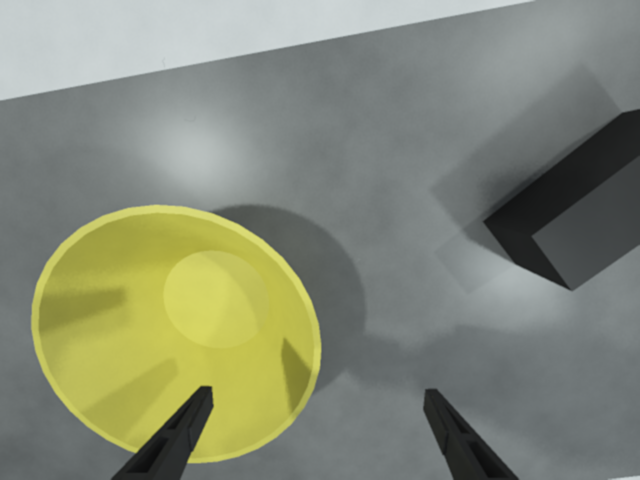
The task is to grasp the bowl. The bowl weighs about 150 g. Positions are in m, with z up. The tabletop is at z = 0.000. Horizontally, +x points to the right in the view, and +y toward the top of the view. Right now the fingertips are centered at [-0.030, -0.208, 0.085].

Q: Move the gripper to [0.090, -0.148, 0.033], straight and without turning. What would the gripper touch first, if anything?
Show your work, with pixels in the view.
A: Path of the gripper's tip: [318, 397] to [532, 238]
Height above the table: 0.085 m to 0.033 m
After 0.108 m, a finger hits the block at [573, 280].
Answer: The block

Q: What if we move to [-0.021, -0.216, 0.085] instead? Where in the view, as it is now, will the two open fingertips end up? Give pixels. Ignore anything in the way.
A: [235, 412] and [442, 415]

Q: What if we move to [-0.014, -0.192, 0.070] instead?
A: [255, 344] and [449, 347]
